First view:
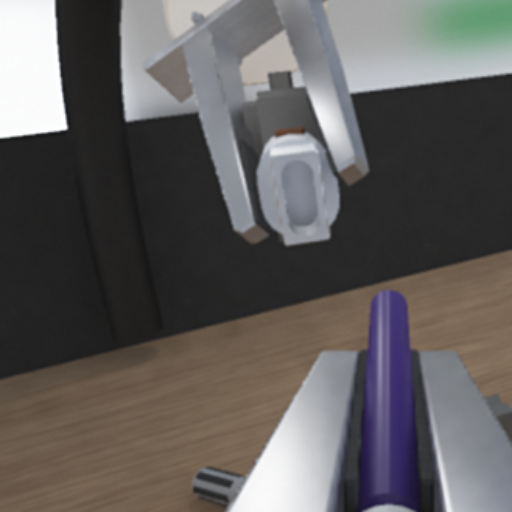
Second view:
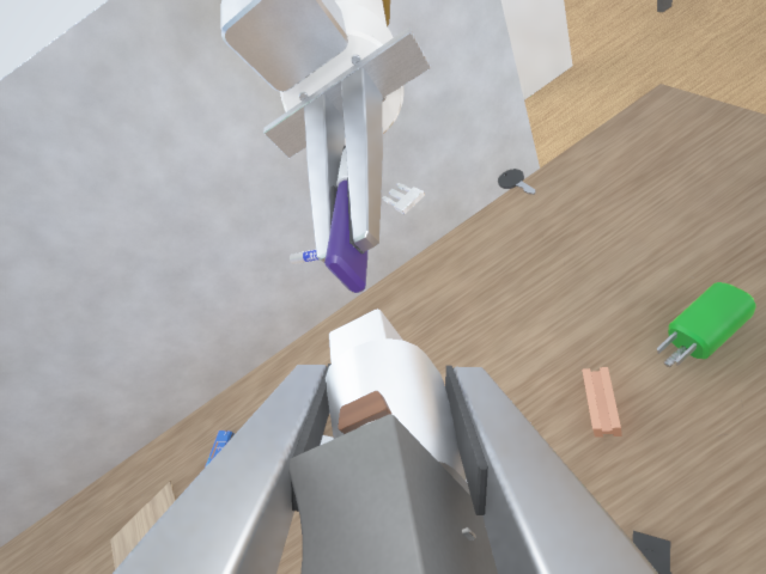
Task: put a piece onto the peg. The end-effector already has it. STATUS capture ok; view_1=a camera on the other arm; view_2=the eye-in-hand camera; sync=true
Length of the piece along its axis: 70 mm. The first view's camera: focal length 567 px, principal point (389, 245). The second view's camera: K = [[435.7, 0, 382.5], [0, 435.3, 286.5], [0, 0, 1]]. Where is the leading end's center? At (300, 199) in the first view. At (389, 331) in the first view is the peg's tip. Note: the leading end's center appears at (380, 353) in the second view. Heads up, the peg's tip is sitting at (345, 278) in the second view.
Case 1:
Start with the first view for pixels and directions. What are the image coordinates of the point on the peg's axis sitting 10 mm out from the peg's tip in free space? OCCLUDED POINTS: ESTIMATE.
(389, 308)
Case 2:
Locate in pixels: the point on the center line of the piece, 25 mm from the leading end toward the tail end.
(296, 177)
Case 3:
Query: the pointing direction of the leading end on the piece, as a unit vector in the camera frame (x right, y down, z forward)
[0.20, 0.35, -0.92]
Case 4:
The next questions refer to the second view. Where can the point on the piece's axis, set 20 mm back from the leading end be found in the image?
(395, 426)
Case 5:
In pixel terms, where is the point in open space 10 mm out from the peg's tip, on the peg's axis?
(342, 298)
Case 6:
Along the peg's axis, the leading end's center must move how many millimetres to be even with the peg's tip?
51 mm
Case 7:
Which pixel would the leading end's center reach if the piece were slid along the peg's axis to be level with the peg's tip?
(384, 225)
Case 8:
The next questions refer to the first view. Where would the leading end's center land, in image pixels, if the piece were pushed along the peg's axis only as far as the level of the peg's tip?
(262, 275)
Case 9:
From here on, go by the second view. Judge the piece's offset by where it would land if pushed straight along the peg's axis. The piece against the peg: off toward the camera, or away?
toward the camera
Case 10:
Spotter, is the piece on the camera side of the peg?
Yes
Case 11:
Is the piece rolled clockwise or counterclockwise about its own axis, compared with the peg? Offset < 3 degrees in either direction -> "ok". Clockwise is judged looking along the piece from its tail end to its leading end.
Clockwise
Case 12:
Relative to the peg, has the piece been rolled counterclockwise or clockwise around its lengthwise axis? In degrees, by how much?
5 degrees clockwise
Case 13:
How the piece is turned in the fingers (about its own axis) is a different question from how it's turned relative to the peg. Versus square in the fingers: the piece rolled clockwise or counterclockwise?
Counterclockwise
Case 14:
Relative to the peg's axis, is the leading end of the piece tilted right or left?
Left
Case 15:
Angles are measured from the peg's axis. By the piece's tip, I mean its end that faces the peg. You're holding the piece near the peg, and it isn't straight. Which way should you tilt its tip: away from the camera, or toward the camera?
toward
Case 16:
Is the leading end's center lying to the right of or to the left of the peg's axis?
Right
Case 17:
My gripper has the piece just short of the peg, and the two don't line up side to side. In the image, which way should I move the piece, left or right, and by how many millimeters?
Left, 12 mm
